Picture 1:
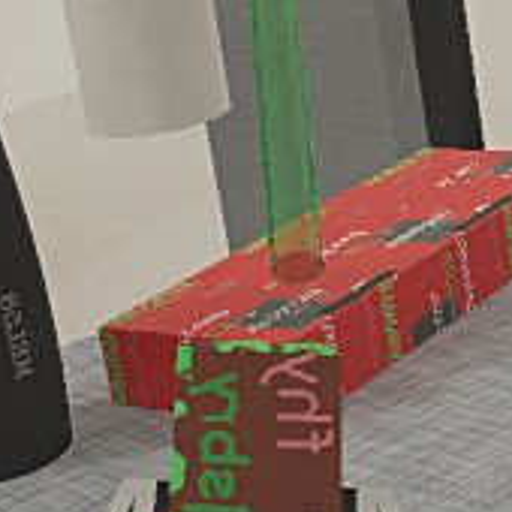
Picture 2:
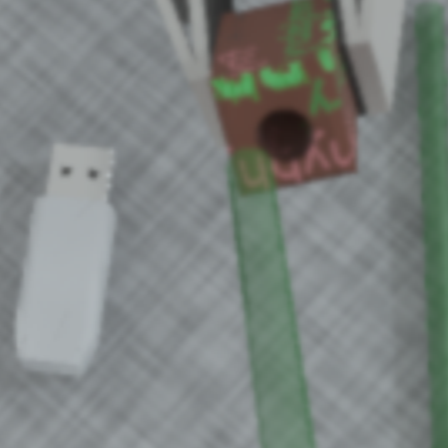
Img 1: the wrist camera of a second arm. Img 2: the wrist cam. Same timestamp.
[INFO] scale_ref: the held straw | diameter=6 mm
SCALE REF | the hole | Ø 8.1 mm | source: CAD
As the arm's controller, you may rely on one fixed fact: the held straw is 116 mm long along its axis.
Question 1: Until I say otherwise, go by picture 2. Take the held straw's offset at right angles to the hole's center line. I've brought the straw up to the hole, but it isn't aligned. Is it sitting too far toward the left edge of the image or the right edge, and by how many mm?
The left edge, 4.2 mm

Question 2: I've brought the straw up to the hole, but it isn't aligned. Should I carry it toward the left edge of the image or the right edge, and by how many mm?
The right edge, 4.2 mm

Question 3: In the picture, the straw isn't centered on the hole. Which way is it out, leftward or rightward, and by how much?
Leftward, 4.2 mm

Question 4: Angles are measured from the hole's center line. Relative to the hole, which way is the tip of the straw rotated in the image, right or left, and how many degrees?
Left, 9 degrees

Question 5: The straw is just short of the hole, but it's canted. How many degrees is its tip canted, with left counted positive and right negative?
+9°

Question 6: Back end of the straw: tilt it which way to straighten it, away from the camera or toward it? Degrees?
Toward the camera, 11°

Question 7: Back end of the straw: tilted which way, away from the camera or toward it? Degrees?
Away from the camera, 11°

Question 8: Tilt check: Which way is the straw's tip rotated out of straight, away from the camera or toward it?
The tip is rotated 11° toward the camera.
